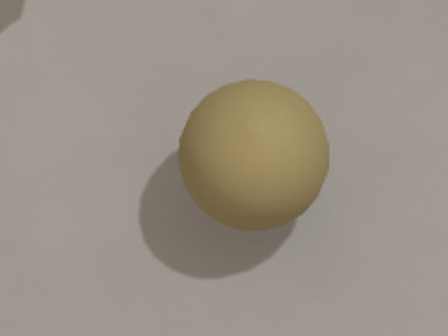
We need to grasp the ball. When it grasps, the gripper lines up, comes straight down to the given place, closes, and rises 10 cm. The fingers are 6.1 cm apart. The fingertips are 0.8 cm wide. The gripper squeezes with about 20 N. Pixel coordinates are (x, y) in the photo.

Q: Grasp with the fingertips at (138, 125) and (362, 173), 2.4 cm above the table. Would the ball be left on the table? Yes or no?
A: No
